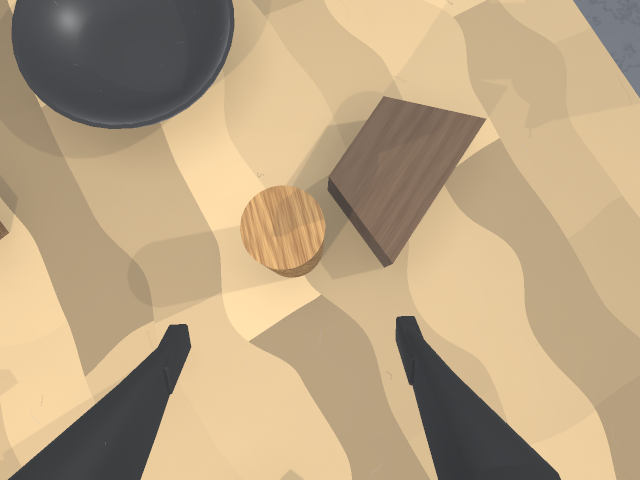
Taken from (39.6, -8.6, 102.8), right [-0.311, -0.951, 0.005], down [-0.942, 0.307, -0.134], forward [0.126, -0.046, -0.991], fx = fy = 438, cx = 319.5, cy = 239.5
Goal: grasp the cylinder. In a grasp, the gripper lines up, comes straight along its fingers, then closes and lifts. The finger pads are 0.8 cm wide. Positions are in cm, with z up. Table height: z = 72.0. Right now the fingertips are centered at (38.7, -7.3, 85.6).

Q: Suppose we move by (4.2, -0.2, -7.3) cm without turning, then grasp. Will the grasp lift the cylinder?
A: Yes
